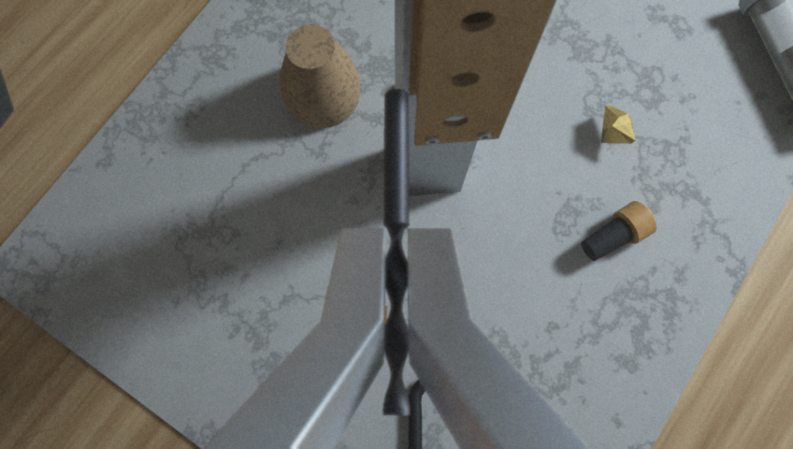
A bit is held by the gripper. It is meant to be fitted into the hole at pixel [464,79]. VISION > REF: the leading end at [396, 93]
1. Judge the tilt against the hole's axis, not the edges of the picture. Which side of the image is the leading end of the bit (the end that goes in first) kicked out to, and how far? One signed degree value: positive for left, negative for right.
-5°

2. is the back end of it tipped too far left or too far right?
left

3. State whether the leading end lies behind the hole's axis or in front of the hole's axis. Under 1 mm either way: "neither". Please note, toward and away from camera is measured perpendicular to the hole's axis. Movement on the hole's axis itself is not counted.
In front

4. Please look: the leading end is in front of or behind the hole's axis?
In front

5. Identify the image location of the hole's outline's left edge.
[450, 81]

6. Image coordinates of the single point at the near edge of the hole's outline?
[464, 72]

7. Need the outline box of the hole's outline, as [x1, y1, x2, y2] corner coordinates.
[450, 72, 479, 86]

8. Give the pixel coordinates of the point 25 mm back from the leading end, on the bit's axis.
[396, 193]

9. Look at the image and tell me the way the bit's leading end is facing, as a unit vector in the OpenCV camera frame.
[0.00, -0.97, 0.25]

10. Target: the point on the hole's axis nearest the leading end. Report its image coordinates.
[468, 110]

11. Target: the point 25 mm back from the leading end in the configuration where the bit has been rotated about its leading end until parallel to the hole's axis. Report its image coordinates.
[406, 193]

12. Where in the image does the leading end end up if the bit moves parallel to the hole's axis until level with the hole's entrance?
[393, 59]
